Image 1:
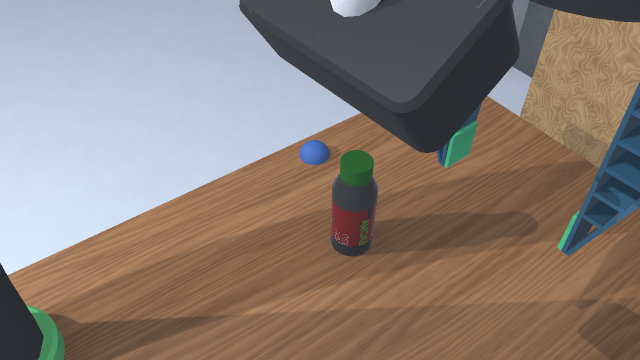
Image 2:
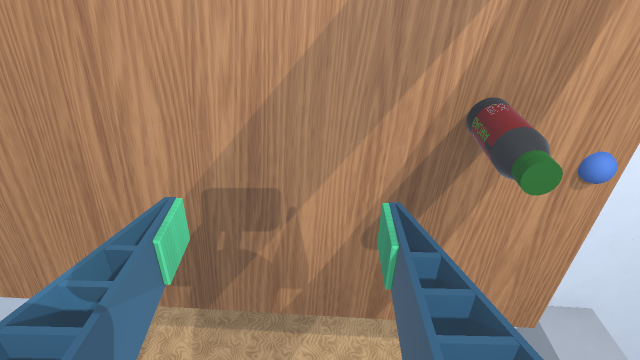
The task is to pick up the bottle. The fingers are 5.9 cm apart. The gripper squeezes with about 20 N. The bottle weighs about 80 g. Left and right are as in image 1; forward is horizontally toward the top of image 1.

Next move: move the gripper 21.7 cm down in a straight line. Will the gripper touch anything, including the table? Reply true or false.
false
